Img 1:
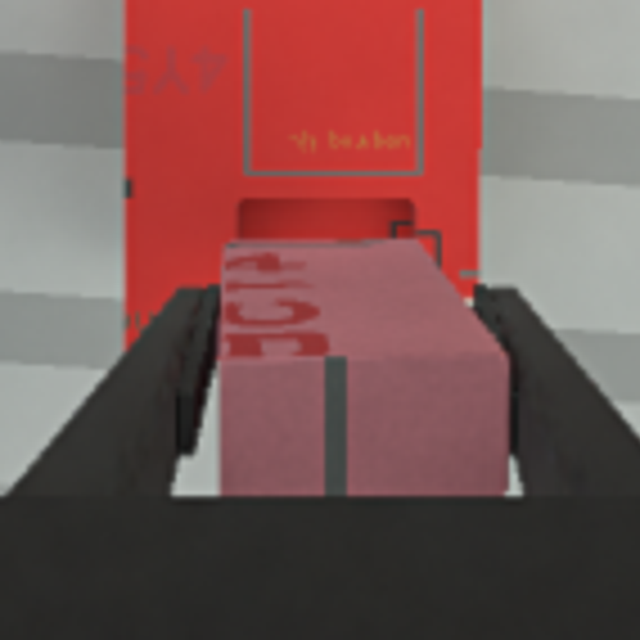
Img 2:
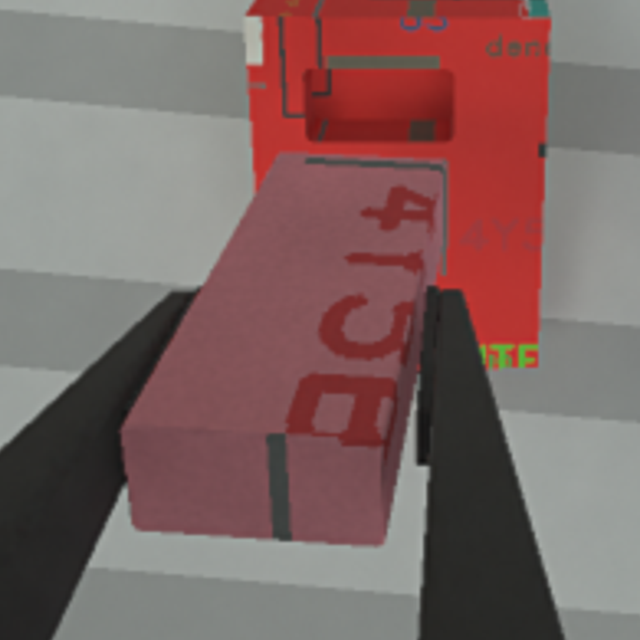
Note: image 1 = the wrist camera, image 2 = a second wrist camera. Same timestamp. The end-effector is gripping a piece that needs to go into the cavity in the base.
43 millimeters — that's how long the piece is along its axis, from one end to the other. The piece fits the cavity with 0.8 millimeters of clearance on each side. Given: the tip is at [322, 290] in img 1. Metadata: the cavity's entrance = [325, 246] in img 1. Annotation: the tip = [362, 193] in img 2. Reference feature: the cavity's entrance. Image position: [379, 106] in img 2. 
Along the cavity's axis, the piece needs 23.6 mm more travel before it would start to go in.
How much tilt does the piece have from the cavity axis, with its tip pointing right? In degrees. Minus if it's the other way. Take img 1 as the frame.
-5
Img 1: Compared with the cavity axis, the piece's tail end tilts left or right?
Right
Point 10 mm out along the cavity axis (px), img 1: [324, 263]
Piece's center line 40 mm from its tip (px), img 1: [360, 416]
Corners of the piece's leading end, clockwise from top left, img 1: [222, 241], [420, 238], [420, 338], [222, 343]
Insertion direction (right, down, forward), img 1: [0.00, -0.02, 1.00]
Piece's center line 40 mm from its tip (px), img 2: [264, 459]
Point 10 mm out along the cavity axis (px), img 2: [372, 139]
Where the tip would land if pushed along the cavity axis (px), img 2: [379, 105]
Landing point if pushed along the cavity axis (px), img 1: [325, 247]
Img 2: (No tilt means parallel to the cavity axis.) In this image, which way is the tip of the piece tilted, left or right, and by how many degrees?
Right, 5 degrees
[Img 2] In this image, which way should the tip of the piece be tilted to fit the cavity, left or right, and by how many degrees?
Left, 5 degrees
